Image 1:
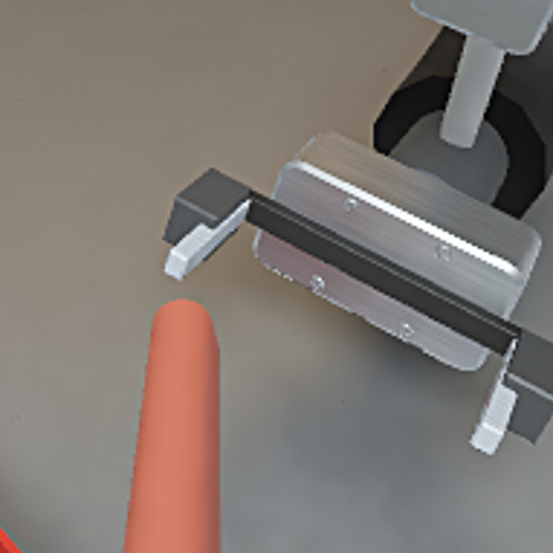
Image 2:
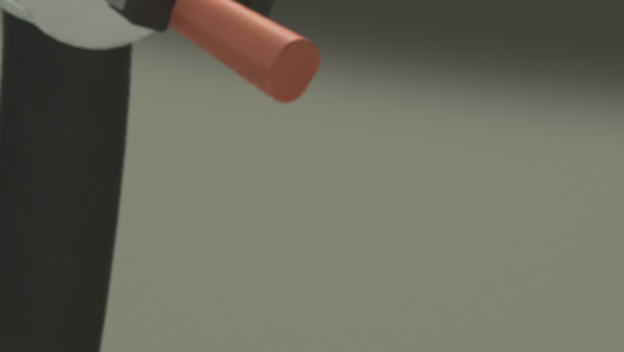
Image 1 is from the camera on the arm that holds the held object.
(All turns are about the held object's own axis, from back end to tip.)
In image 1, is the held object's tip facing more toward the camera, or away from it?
Away
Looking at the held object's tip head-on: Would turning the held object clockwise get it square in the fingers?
No
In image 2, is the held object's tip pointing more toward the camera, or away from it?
Toward
